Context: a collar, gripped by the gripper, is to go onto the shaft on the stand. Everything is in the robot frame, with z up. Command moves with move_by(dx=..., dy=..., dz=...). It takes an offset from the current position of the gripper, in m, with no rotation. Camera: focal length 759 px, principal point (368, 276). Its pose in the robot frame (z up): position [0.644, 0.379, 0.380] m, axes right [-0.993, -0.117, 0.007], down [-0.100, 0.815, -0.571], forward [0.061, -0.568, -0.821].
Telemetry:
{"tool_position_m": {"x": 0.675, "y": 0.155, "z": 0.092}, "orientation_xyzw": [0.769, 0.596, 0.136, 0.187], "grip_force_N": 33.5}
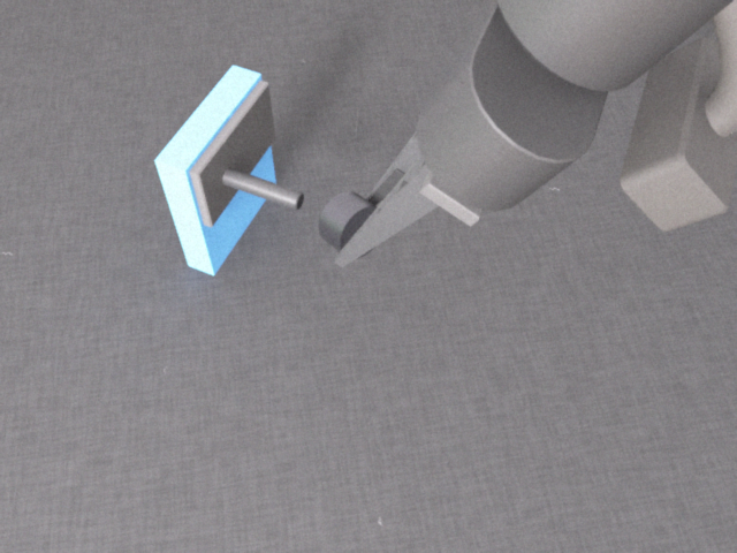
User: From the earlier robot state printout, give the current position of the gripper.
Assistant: {"x": 0.675, "y": 0.155, "z": 0.092}
